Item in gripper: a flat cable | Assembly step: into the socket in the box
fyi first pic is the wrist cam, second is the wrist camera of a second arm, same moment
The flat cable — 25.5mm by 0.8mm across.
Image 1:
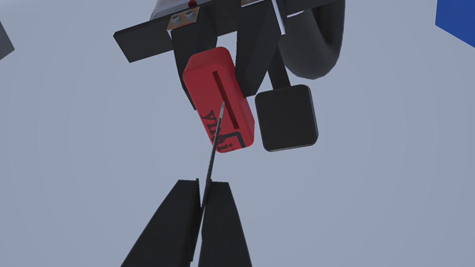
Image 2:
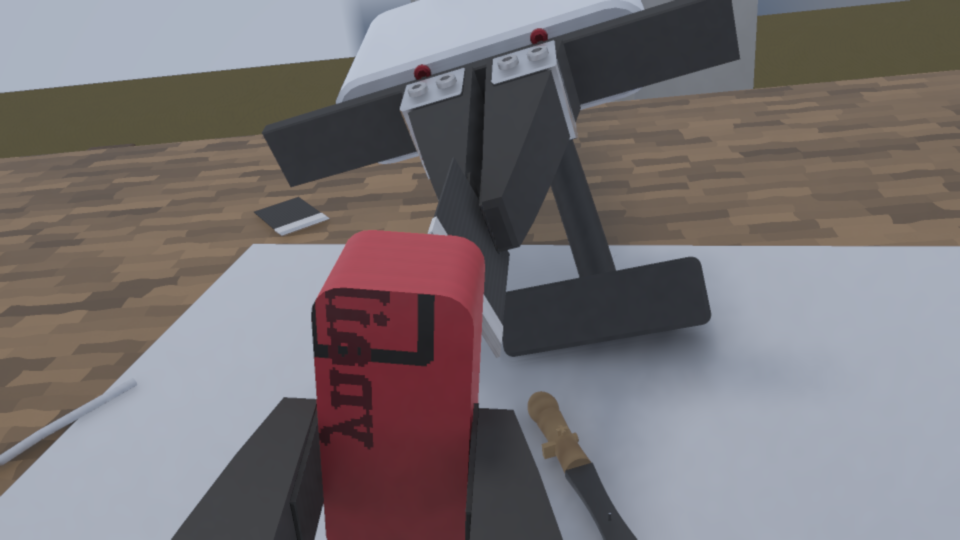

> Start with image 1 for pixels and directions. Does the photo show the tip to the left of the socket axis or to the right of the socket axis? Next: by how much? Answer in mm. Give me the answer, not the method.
1.3 mm left
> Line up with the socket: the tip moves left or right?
Right
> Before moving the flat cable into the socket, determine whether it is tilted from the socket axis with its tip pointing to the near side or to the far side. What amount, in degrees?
1° to the near side
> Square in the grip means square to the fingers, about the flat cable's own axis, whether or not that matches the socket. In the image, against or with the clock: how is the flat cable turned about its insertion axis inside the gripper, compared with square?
with the clock
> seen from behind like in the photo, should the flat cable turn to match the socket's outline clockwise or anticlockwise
anticlockwise
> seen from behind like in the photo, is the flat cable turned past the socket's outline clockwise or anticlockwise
clockwise
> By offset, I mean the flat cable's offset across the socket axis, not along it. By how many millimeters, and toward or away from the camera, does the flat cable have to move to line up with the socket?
2.2 mm away from the camera.
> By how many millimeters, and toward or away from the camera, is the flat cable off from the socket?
2.2 mm toward the camera.
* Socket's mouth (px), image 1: (226, 101)
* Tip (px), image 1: (216, 134)
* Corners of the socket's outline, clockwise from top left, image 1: (211, 72), (216, 70), (239, 128), (234, 129)
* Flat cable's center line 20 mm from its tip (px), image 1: (209, 172)
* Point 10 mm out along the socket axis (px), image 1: (224, 113)
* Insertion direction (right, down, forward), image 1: [0.06, -0.53, 0.85]
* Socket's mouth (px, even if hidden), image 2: (443, 387)
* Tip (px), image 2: (463, 301)
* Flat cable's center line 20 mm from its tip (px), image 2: (473, 249)
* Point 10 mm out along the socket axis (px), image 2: (451, 348)
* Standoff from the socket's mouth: 28.5 mm
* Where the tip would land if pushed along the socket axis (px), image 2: (442, 402)
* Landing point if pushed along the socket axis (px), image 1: (223, 95)
